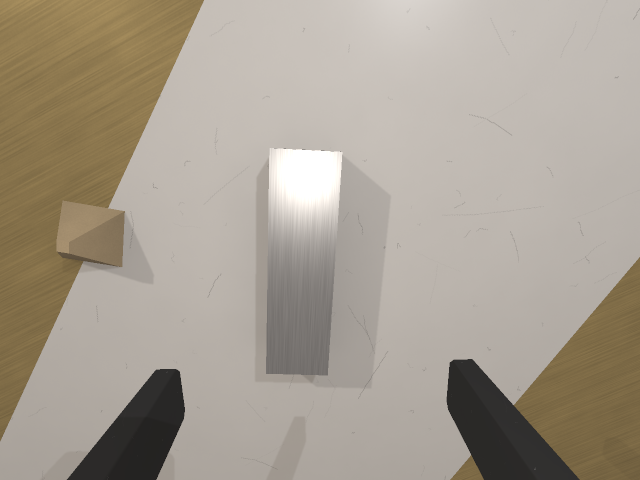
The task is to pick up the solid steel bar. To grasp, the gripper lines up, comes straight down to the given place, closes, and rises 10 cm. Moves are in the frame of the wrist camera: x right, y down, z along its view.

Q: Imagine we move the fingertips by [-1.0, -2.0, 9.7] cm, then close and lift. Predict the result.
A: The fingers miss it, and close on air.
